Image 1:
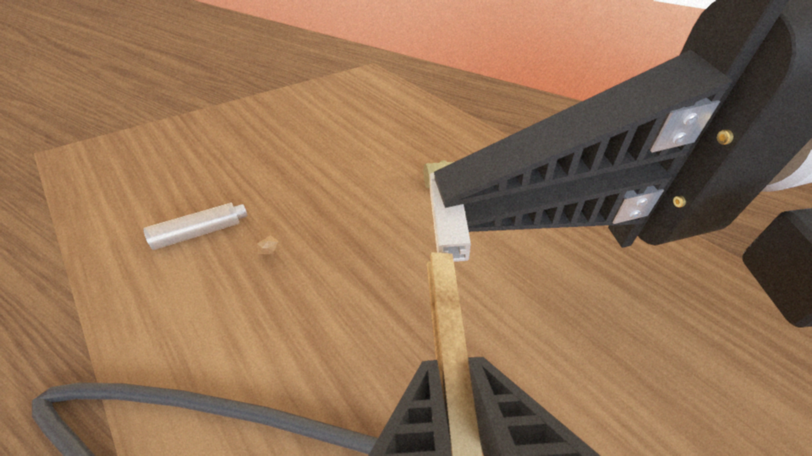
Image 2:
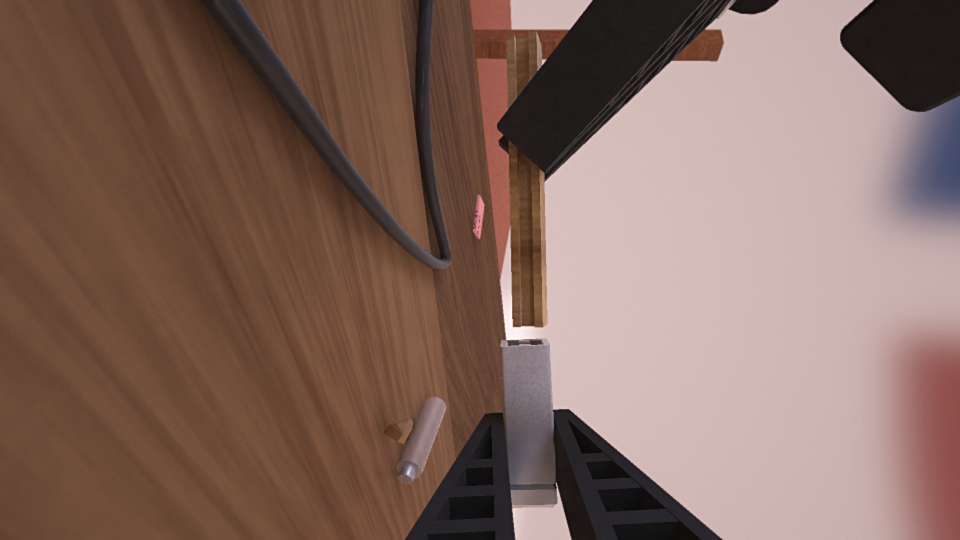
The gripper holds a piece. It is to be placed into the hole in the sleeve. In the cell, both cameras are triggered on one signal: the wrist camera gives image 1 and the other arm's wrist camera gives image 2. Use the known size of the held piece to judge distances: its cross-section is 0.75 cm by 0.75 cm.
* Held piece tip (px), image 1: [439, 259]
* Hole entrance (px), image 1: [454, 253]
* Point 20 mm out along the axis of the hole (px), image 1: [461, 303]
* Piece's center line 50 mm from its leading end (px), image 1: [457, 412]
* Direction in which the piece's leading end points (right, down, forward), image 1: [-0.05, -0.78, 0.62]
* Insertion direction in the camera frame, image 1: [-0.05, -0.80, 0.60]
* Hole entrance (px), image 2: [524, 342]
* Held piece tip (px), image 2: [530, 325]
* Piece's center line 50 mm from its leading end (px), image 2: [526, 125]
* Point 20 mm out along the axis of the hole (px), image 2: [520, 258]
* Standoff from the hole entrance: 3.3 mm
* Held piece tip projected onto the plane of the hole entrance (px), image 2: [531, 338]
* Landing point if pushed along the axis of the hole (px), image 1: [438, 251]
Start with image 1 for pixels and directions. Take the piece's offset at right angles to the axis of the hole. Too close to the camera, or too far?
Too close.
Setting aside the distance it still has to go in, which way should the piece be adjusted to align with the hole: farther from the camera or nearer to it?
Farther
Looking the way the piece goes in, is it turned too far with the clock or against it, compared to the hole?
With it
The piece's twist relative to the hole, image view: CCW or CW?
CW
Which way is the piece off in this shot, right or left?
It's off to the left.
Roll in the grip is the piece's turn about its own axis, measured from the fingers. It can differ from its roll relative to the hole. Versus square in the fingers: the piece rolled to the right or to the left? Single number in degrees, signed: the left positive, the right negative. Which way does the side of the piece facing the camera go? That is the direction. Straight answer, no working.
-13
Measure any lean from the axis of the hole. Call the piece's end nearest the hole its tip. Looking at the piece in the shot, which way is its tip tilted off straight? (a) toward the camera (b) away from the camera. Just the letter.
b
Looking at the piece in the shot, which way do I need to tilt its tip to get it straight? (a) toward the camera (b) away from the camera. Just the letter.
a
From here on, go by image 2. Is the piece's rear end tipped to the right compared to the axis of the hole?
Yes
